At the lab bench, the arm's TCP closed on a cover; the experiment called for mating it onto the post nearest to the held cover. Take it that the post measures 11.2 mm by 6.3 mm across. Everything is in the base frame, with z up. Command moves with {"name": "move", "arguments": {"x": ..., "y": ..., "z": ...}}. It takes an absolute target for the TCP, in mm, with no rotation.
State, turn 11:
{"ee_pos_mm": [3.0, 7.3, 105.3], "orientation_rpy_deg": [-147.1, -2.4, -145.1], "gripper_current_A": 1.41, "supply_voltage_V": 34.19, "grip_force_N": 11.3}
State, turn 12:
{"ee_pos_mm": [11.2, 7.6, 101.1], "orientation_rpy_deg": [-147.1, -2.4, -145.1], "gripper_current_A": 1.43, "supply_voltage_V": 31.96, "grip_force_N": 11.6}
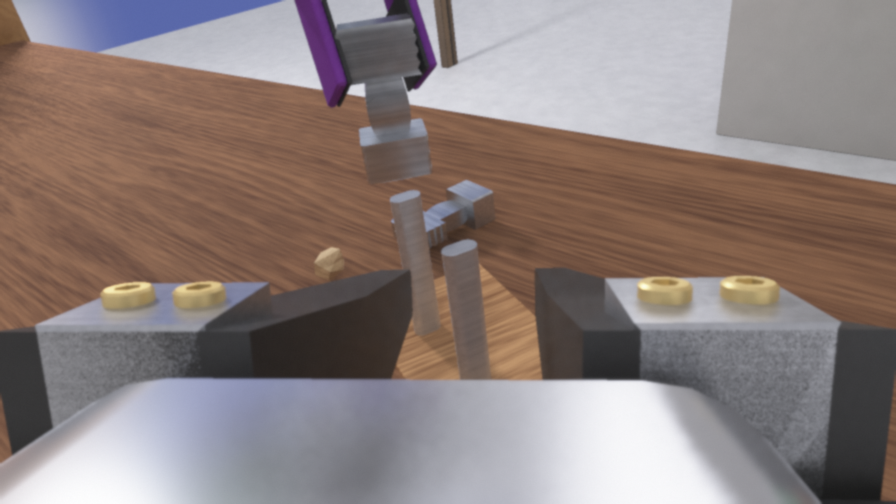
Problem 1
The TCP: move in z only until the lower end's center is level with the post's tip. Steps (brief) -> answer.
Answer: Now at [11.2, 7.6, 101.1]
Move by [0.0, 0.0, -9.4]
x: 11.2 + 0.0 = 11.2
y: 7.6 + 0.0 = 7.6
z: 101.1 - 9.4 = 91.7
Answer: {"name": "move", "arguments": {"x": 11.2, "y": 7.6, "z": 91.7}}
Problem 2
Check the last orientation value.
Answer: [-147.1, -2.4, -145.1]
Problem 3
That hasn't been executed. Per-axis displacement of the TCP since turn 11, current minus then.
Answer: [8.2, 0.3, -4.2]
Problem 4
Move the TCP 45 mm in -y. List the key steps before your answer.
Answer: Now at [11.2, 7.6, 101.1]
Move by [0.0, -45.0, 0.0]
x: 11.2 + 0.0 = 11.2
y: 7.6 - 45.0 = -37.4
z: 101.1 + 0.0 = 101.1
Answer: {"name": "move", "arguments": {"x": 11.2, "y": -37.4, "z": 101.1}}
